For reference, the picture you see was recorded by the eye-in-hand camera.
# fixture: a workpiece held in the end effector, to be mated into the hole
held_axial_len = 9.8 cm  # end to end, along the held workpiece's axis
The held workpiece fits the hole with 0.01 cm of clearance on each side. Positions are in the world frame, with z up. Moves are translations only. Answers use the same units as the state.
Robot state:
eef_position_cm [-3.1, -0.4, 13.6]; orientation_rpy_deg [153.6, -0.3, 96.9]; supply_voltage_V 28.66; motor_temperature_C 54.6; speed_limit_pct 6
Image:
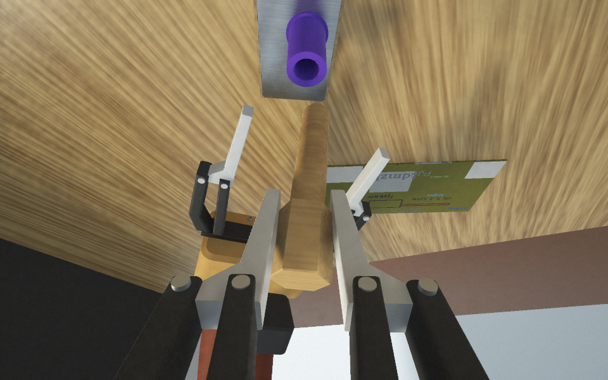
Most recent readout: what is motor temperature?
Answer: 54.6 C

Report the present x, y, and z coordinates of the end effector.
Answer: [-3.1, -0.4, 13.6]

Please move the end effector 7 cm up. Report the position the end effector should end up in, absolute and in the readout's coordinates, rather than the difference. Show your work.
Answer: Now at [-3.1, -0.4, 13.6]
Move by [0.0, 0.0, 7.0]
x: -3.1 + 0.0 = -3.1
y: -0.4 + 0.0 = -0.4
z: 13.6 + 7.0 = 20.6
=> [-3.1, -0.4, 20.6]
